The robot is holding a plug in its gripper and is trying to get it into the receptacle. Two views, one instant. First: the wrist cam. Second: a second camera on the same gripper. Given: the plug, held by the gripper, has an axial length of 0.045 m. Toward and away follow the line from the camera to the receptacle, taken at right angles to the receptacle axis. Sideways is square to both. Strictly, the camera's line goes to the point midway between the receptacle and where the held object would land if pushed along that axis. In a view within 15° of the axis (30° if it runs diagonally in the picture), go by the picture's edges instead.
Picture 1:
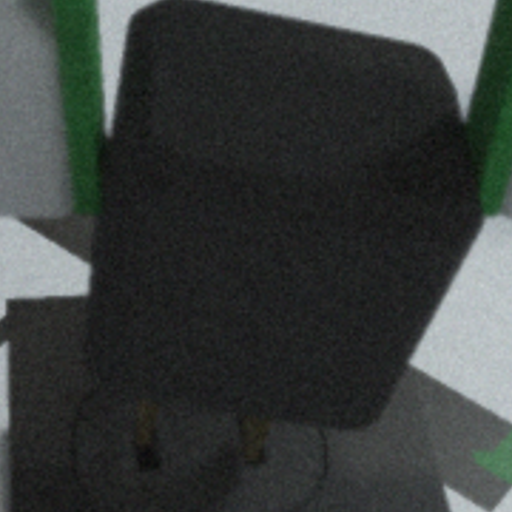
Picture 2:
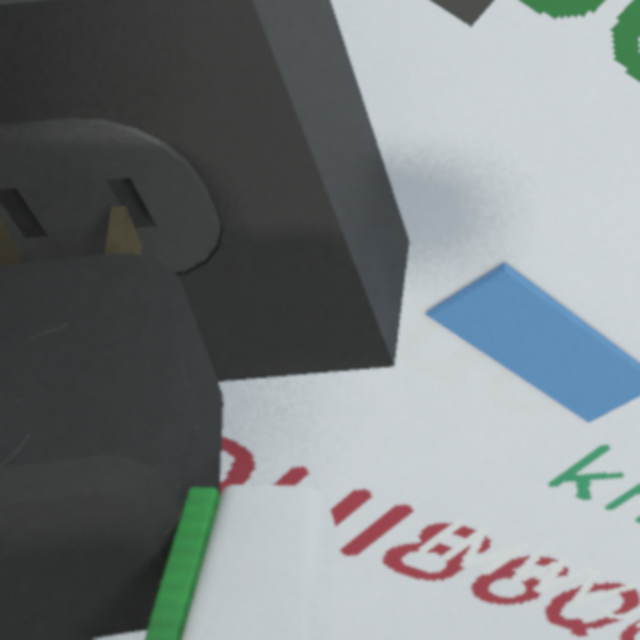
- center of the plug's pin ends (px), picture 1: (196, 434)
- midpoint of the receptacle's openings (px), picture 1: (199, 443)
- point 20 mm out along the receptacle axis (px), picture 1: (209, 322)
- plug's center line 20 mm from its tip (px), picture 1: (237, 309)
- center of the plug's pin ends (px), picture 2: (67, 231)
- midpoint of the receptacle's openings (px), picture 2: (76, 208)
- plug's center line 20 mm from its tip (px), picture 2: (42, 368)
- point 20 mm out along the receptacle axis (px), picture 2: (21, 345)
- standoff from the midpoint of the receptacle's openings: 3 mm
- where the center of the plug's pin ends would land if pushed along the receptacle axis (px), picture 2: (74, 214)
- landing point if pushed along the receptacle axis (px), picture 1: (195, 448)

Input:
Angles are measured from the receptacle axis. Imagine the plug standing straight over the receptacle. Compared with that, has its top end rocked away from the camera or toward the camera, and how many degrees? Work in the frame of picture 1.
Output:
Away from the camera, 2 degrees.

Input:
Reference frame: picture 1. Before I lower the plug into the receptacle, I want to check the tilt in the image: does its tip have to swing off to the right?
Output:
Yes

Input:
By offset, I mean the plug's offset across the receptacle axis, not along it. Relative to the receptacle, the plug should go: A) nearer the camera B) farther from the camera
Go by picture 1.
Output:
B

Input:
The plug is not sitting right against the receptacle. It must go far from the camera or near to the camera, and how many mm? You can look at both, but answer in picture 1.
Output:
Far from the camera, by 1 mm.

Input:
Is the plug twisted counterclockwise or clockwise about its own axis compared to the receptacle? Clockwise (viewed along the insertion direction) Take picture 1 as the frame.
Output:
clockwise

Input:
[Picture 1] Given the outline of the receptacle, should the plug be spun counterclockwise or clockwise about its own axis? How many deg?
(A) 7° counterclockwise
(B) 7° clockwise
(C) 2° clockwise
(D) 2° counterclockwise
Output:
A

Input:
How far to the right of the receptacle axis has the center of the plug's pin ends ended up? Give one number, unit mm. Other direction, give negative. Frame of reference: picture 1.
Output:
0

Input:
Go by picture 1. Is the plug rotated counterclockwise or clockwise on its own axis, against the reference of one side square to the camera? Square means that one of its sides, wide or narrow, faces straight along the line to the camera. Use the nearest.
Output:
counterclockwise

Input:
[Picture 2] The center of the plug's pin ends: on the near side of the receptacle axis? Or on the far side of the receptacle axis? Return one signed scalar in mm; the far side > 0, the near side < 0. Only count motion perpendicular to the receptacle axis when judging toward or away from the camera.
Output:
1

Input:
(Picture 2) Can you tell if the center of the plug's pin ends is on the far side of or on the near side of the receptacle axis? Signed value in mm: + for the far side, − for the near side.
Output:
1
